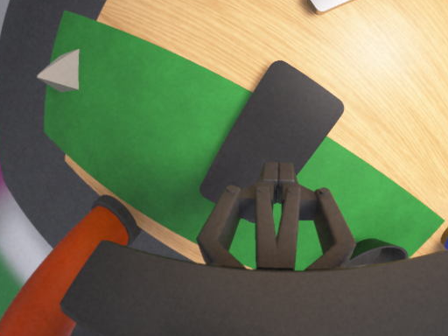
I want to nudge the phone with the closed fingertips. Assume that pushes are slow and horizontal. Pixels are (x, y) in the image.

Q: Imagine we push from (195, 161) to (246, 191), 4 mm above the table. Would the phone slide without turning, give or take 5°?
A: No
